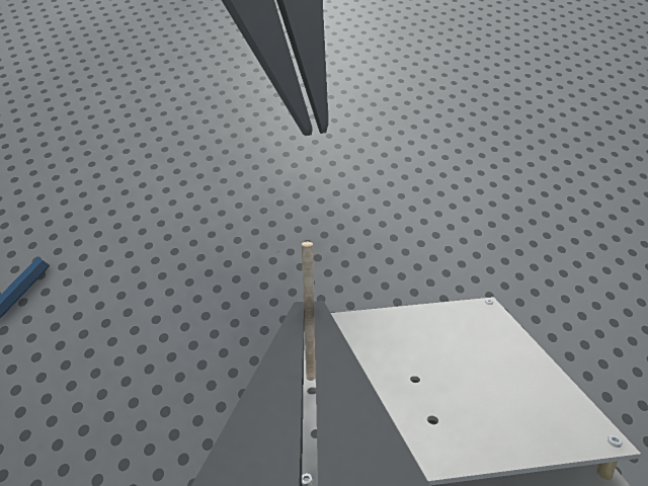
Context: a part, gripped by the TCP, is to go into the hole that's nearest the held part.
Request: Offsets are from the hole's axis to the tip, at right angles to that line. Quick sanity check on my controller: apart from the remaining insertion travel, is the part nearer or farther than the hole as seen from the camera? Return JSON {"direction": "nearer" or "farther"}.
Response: {"direction": "farther"}
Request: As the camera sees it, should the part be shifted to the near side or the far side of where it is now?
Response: the near side
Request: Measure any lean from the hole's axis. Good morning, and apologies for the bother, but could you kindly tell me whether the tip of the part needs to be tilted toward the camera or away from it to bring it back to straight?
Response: Toward
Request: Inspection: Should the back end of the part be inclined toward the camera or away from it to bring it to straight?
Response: The back end should be inclined 2° away from the camera.
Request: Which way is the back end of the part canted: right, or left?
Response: It's canted right.
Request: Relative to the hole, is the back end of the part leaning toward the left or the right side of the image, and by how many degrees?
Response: Toward the right side, 2 degrees
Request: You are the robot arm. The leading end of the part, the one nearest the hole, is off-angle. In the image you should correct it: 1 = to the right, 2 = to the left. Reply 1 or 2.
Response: 1
